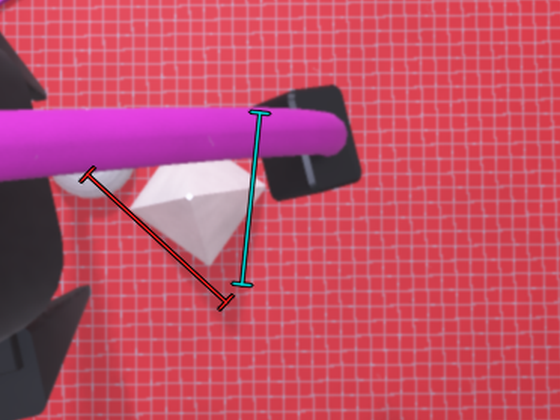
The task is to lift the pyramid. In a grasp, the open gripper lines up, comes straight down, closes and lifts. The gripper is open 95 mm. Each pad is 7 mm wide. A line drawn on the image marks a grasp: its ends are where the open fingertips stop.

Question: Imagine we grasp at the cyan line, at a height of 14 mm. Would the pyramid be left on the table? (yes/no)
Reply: yes
